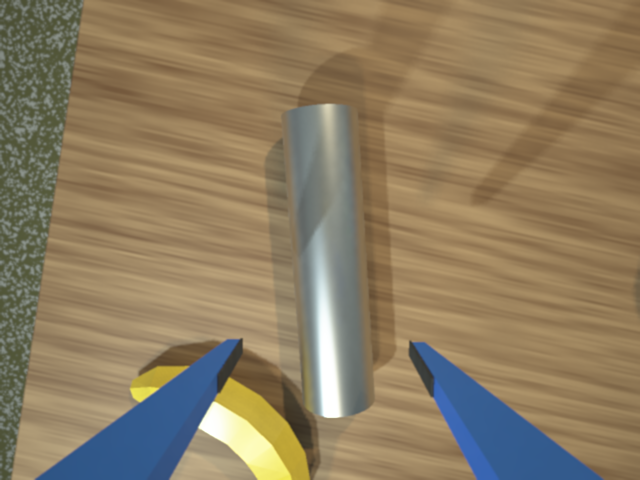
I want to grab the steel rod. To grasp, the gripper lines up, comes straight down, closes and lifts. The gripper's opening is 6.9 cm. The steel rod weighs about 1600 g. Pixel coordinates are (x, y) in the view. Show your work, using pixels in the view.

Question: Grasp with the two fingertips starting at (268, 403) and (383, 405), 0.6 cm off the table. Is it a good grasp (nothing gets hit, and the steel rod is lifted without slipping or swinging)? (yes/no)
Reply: Way in: a finger hits the banana at (255, 428).
Answer: no
